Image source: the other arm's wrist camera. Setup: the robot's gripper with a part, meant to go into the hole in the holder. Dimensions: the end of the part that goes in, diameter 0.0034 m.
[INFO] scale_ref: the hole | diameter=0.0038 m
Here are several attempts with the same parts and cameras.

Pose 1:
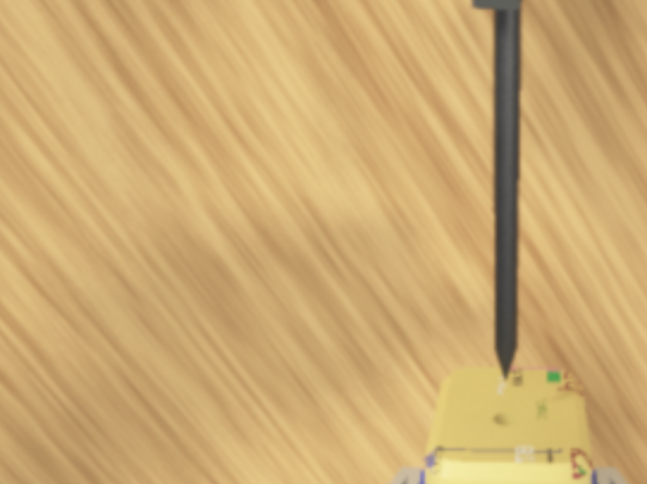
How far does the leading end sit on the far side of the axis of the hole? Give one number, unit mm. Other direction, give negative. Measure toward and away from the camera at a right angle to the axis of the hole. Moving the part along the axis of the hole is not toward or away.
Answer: 0.0

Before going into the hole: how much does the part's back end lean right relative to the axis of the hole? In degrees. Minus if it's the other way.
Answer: 0

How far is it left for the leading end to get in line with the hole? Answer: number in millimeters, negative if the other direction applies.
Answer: 0.0

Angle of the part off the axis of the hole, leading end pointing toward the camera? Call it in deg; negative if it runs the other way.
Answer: 0

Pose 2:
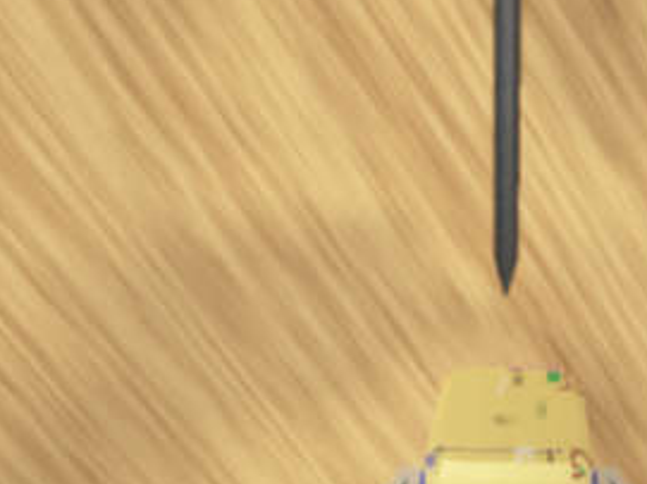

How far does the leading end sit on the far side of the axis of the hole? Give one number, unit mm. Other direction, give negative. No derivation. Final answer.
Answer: -3.6

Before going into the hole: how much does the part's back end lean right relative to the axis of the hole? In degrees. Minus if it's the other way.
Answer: 0

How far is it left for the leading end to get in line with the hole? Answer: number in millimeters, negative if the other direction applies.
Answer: 0.0

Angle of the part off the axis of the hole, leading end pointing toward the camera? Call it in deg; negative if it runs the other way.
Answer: 4

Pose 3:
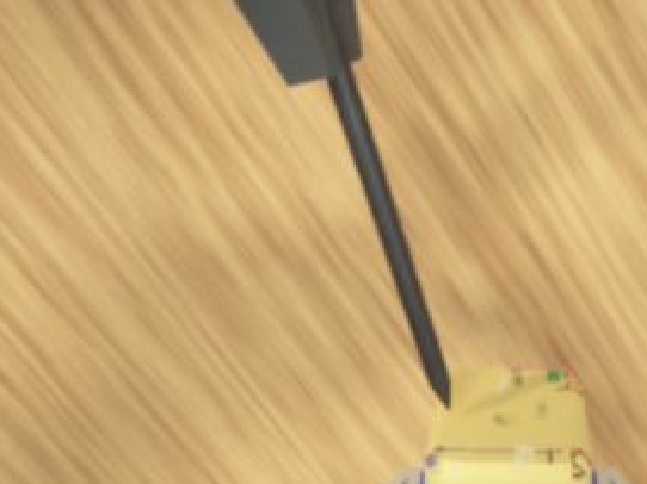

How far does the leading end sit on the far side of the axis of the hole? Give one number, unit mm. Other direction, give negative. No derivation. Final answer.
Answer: -0.1

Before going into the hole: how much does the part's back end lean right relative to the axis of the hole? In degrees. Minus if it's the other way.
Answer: -13

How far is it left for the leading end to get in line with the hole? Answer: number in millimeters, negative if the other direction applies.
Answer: -8.5

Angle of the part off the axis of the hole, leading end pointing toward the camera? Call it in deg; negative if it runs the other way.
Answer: -3

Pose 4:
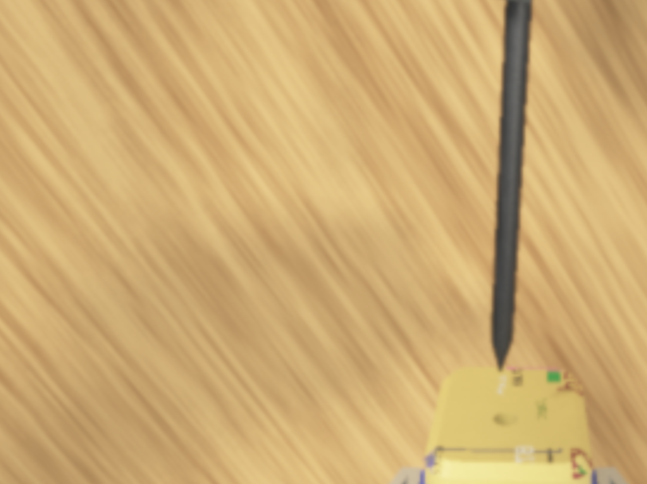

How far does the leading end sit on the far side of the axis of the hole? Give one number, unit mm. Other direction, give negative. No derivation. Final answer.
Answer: 0.6

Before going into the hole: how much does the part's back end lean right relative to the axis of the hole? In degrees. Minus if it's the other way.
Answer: 2

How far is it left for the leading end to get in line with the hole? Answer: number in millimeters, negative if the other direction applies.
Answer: -0.8

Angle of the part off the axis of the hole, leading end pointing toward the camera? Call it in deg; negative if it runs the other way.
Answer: 3
